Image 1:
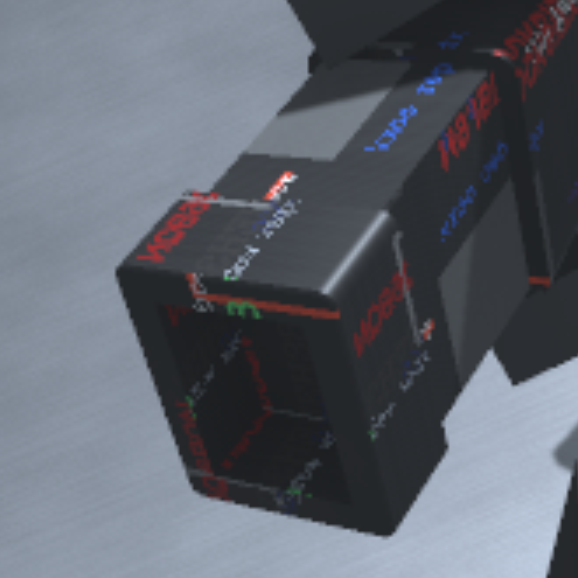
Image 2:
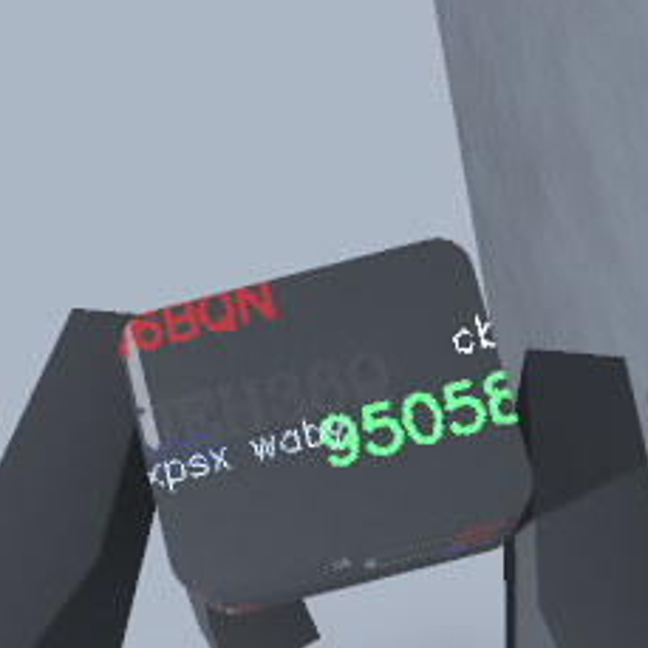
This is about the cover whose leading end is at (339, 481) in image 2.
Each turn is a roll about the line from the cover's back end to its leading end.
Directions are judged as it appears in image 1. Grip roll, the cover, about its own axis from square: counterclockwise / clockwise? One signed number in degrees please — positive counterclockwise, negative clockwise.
-20
